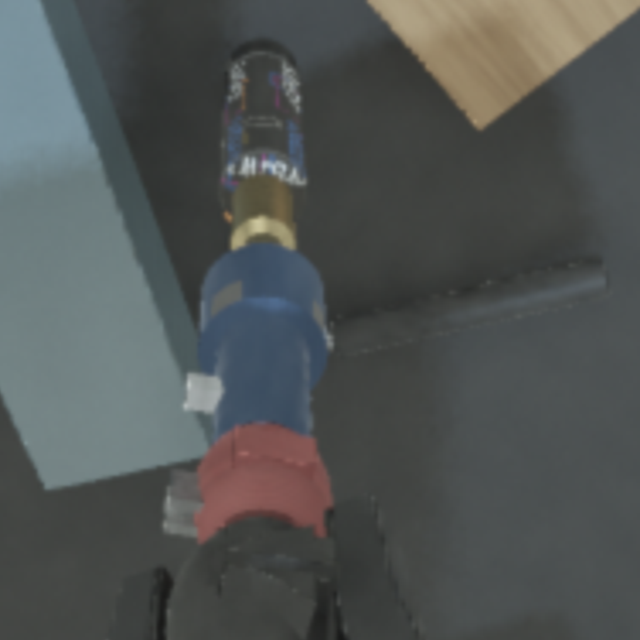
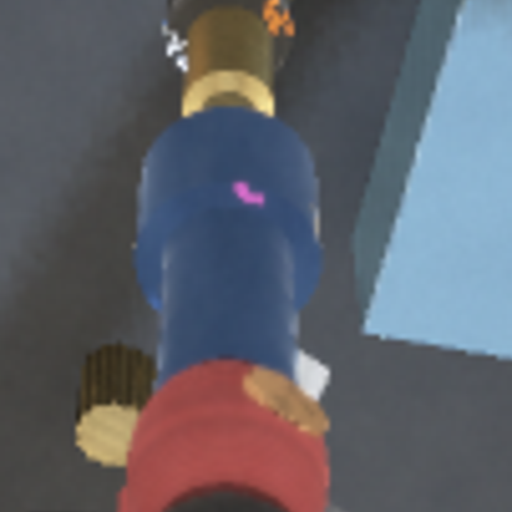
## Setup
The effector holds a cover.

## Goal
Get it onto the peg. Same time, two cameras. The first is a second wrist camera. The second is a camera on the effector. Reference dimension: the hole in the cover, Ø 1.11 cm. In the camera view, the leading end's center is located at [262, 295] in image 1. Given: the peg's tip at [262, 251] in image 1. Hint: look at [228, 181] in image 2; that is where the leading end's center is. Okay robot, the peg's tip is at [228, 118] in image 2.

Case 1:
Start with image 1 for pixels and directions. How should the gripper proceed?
It's lined up and straight, so push it straight on.
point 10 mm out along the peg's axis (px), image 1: [262, 280]
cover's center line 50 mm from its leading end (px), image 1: [261, 494]
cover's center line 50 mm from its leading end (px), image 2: [226, 462]
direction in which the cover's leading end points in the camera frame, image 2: [0.11, -0.54, 0.84]
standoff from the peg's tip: 14.9 mm
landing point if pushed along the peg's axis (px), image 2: [228, 118]
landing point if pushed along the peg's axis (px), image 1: [262, 251]
